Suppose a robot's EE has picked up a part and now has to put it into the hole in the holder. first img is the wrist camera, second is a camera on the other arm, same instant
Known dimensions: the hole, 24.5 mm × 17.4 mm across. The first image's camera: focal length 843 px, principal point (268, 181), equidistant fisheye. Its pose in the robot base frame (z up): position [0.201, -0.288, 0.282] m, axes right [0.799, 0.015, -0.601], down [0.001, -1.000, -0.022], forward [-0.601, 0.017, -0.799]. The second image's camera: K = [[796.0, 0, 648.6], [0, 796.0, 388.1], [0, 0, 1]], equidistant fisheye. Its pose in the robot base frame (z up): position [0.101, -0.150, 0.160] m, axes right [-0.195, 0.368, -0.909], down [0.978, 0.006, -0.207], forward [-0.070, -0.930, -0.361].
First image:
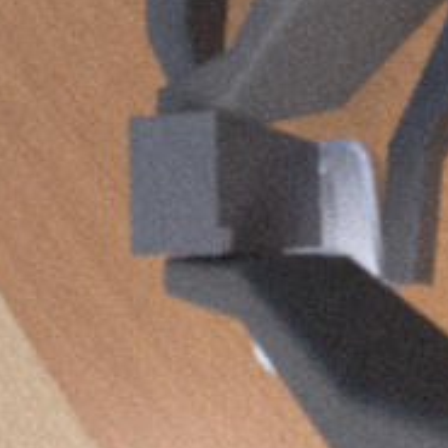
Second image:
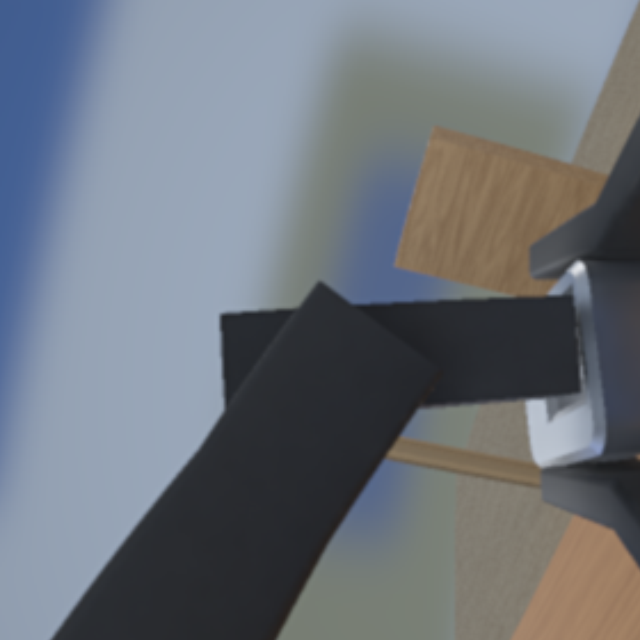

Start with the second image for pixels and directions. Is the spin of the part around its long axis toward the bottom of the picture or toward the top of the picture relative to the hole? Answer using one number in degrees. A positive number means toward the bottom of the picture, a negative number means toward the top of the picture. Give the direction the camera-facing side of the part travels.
6

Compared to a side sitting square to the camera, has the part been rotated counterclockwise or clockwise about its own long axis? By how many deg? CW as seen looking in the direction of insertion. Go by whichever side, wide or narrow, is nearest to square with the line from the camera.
counterclockwise, 5°

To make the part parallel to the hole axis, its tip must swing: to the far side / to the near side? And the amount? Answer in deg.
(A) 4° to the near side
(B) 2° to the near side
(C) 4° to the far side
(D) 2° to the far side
B

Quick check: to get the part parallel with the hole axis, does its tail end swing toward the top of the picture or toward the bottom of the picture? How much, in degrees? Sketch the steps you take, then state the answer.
Tip at (558, 350)
50 mm back along its center line: (274, 369)
If it were straight, that would be at (275, 370)
The difference has a component of 0.9 px toward the top of the picture
At about 6.0 px/mm, that's 0.9 / 6.0 = 0.2 mm
Its tail end leans asin(0.2 / 50) = 0° that way
Answer: 0°

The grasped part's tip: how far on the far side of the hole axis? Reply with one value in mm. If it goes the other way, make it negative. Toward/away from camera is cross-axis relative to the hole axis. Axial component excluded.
-6.7

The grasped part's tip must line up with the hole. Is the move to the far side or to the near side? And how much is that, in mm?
far side, 6.7 mm

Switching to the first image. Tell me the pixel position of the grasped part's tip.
(287, 197)

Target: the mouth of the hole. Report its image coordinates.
(294, 226)

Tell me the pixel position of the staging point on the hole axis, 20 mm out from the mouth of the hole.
(263, 229)

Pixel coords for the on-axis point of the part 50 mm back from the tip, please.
(191, 185)

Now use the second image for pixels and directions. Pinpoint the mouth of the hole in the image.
(559, 358)

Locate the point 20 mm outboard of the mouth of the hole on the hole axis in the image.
(453, 365)

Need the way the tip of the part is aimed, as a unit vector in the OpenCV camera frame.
[0.91, -0.07, 0.40]

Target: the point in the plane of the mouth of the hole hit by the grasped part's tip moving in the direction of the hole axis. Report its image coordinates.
(568, 350)

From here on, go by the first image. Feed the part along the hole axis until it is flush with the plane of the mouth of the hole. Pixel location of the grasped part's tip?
(289, 197)

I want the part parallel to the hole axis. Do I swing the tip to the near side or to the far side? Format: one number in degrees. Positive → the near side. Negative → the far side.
0
